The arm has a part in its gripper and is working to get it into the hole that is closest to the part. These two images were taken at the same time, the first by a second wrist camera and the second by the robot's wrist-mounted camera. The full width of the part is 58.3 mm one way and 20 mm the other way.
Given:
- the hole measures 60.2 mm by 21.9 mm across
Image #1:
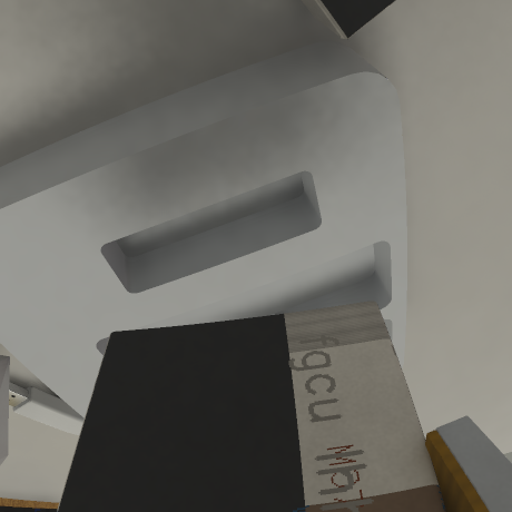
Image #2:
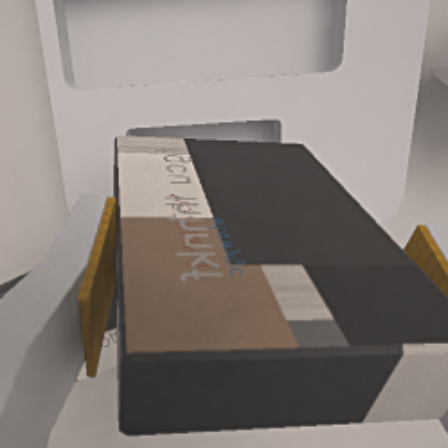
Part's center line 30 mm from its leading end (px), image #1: (248, 463)
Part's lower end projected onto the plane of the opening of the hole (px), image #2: (203, 150)
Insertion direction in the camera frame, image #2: [0.04, -0.37, 0.93]
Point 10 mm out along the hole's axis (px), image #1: (221, 262)
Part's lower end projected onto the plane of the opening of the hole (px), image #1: (215, 239)
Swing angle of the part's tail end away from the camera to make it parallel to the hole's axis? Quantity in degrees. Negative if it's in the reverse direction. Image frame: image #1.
14
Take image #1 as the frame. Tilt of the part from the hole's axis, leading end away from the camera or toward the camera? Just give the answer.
Away
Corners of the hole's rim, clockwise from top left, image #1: (97, 246), (310, 168), (323, 226), (130, 295)
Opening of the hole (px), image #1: (214, 236)
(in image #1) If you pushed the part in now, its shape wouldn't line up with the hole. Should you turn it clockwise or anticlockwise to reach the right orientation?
Turn it anticlockwise.
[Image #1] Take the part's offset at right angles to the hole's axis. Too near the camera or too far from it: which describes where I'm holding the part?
Too far from it.
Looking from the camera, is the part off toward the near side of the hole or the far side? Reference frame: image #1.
Far side
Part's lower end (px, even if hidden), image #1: (246, 350)
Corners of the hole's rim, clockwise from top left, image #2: (124, 128), (281, 118), (280, 175), (130, 184)
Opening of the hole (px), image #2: (203, 152)
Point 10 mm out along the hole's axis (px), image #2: (204, 156)
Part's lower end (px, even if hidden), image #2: (207, 169)
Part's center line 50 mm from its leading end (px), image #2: (251, 269)
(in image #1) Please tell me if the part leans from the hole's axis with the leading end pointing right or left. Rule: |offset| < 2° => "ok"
Right
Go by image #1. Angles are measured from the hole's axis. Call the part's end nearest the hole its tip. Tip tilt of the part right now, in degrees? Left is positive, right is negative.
-9°
